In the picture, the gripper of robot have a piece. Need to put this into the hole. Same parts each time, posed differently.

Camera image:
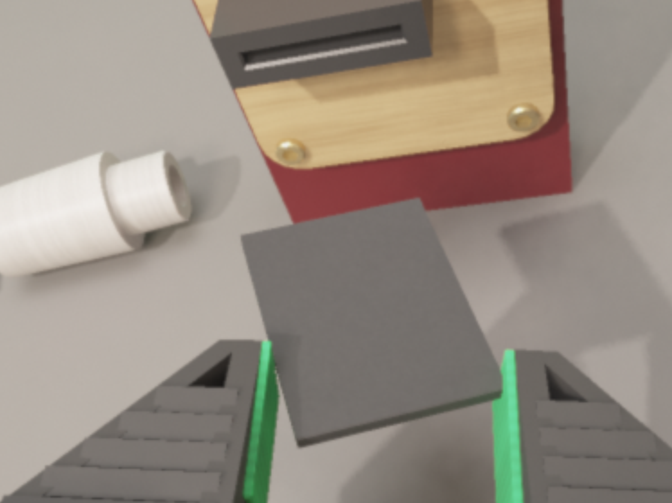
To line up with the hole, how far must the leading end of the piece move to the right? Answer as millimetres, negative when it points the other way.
-3.7
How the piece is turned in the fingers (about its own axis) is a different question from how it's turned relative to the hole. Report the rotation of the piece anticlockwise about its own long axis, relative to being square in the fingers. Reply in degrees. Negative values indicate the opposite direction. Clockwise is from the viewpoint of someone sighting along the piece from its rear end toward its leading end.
1
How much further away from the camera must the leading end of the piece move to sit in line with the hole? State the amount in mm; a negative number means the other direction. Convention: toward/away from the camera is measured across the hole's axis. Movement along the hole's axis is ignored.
-2.6

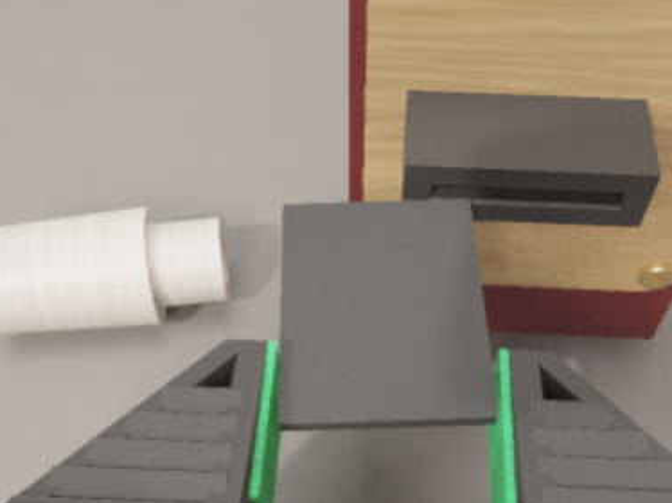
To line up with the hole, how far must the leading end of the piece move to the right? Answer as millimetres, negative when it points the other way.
19.2
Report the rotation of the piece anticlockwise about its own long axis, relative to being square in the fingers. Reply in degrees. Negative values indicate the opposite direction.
0

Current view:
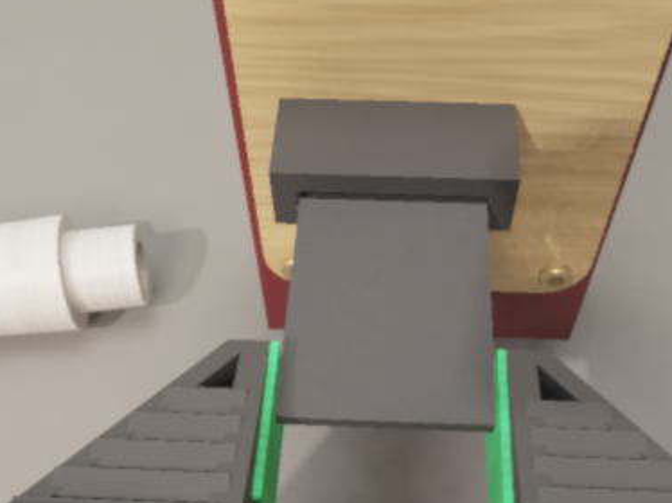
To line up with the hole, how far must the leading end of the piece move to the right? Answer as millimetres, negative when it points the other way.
0.0
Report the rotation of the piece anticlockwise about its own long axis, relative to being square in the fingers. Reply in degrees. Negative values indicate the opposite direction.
0
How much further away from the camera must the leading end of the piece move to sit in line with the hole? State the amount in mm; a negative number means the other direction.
0.0

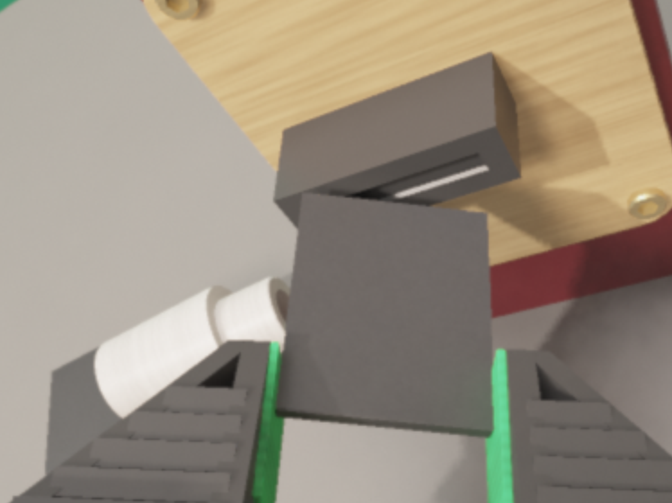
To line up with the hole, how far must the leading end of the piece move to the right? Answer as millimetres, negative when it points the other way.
-0.1
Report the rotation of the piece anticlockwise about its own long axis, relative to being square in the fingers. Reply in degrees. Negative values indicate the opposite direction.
-6
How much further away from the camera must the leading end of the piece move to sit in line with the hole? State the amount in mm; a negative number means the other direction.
-0.1
